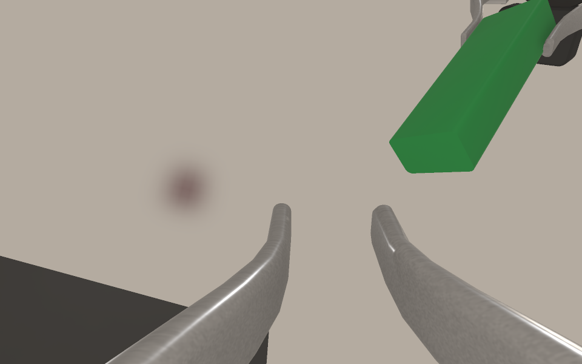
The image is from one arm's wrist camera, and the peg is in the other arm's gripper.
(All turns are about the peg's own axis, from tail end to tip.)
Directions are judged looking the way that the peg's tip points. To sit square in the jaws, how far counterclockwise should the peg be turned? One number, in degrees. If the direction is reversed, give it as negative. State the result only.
+24
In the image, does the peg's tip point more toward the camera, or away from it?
Toward
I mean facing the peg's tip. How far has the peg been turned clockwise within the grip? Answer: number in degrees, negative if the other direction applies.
-24
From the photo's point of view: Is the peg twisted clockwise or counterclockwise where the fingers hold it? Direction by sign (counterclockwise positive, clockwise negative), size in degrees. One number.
+24
